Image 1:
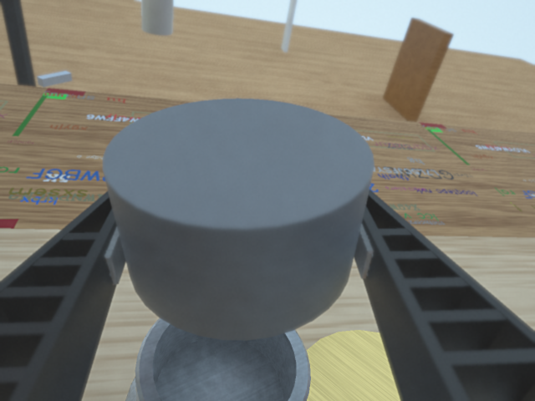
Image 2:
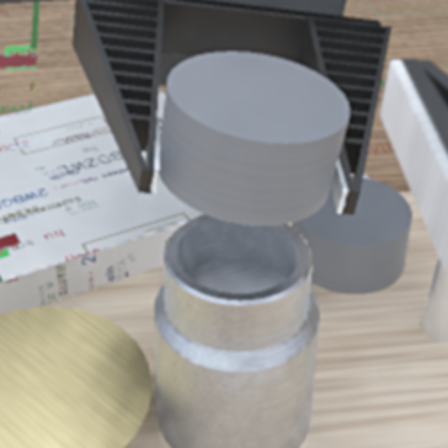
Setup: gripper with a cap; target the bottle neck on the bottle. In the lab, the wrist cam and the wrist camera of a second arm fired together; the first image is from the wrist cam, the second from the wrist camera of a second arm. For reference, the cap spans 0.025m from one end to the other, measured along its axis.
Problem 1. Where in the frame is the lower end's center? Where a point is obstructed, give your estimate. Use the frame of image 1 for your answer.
(242, 246)
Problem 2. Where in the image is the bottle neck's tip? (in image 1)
(226, 358)
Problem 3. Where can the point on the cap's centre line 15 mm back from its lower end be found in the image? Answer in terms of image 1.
(241, 189)
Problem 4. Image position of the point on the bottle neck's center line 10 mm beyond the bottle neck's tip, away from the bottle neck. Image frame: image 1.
(231, 335)
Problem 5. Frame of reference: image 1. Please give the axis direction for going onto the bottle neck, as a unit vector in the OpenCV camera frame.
[-0.17, 0.80, 0.57]
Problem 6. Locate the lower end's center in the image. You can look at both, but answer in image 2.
(242, 172)
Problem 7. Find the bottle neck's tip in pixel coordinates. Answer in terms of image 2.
(237, 252)
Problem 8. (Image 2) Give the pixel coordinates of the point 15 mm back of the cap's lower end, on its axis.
(252, 125)
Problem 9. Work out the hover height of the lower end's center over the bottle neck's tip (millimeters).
33
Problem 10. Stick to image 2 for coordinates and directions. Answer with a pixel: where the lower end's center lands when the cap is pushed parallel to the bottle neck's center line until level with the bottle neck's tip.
(240, 266)
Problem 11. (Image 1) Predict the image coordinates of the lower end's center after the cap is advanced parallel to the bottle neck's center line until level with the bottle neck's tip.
(226, 336)
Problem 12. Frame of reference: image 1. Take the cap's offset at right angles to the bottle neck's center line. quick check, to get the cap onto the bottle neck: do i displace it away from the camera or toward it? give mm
toward the camera, 6 mm
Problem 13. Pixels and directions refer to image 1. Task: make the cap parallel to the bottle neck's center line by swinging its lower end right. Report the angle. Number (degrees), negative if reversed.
-7.9
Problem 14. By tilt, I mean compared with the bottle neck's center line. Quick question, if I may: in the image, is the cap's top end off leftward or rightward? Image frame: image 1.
It is off 7.9° leftward.
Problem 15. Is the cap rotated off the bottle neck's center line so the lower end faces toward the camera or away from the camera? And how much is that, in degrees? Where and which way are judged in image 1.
0.7° away
